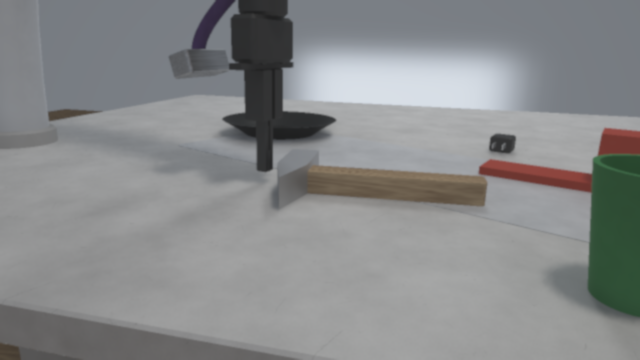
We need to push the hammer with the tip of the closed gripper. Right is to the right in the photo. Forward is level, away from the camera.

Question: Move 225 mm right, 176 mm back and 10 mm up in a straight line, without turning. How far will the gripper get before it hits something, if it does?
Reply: About 16 mm
